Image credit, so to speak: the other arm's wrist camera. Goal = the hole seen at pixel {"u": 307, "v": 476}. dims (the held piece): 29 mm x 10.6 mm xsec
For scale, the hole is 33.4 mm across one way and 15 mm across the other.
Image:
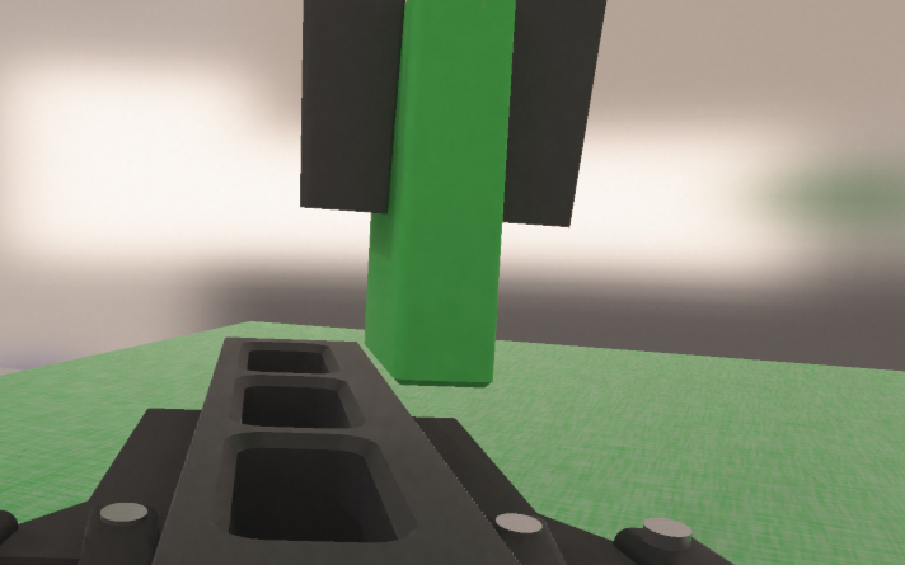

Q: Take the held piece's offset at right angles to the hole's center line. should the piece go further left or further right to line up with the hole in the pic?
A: further left

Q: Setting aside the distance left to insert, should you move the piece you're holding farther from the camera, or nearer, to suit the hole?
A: Nearer
